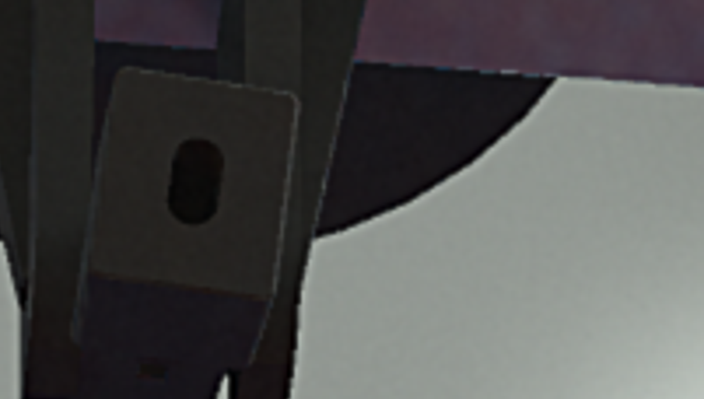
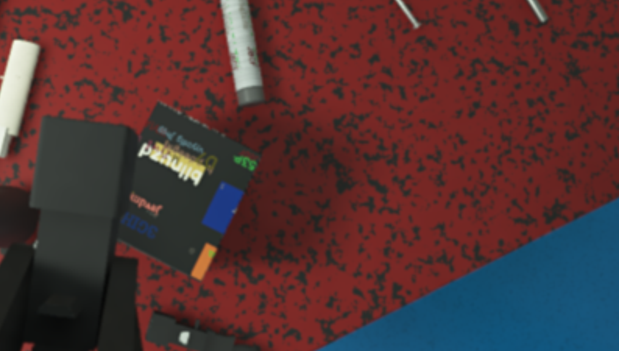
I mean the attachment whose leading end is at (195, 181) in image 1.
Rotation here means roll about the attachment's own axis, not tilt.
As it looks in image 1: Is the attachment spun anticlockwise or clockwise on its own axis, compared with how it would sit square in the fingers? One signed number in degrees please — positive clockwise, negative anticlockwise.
5
